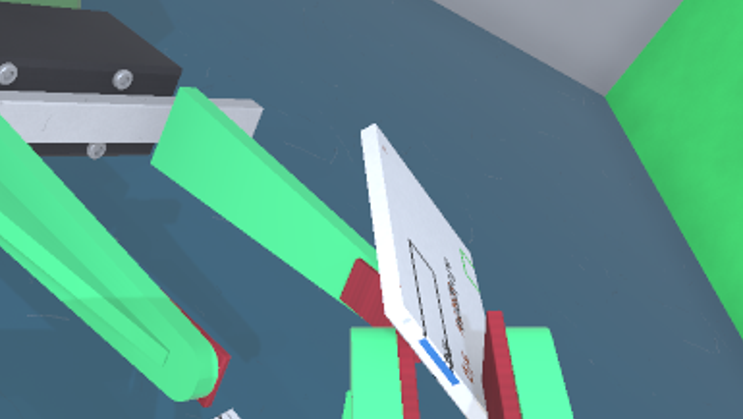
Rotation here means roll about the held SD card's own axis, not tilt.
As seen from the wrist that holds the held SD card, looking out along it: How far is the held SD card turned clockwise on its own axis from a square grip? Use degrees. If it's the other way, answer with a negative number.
-32
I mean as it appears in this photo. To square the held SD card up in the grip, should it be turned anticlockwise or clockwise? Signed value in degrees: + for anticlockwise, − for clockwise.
-32
